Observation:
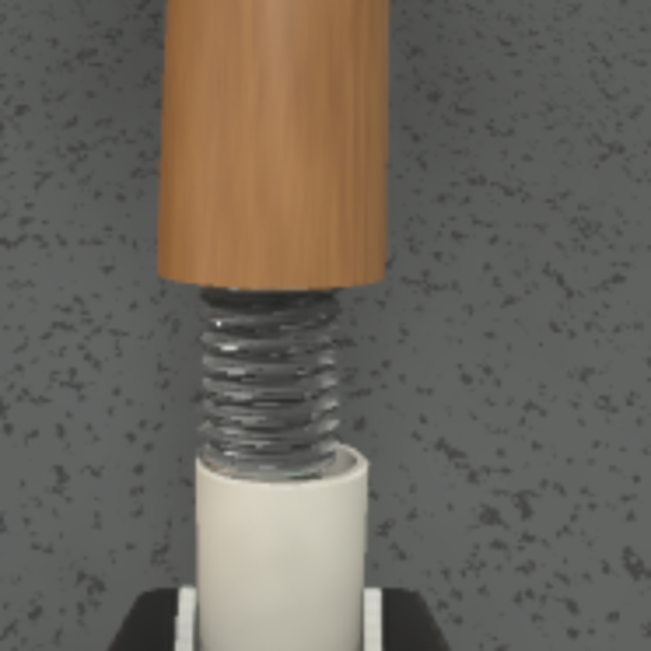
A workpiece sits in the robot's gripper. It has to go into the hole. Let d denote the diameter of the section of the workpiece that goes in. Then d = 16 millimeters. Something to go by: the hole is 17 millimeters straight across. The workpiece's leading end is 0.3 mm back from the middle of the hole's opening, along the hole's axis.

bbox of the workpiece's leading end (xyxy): [203, 439, 331, 480]
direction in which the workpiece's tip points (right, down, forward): [-0.03, 0.93, 0.35]
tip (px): (267, 458)
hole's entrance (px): (282, 458)
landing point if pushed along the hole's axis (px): (267, 461)
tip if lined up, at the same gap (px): (282, 455)
